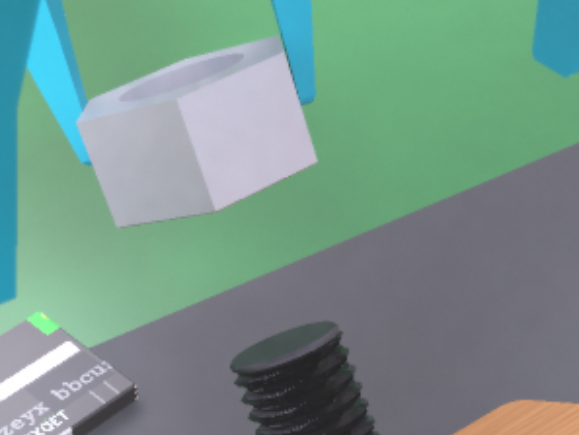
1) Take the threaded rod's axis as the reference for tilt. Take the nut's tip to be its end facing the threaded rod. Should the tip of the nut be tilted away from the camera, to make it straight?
No

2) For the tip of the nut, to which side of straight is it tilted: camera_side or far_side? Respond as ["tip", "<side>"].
["tip", "far_side"]

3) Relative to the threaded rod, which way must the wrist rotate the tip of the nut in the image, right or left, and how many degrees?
Right, 2 degrees

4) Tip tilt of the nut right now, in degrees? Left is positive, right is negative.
+2°

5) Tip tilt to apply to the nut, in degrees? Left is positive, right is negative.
-2°
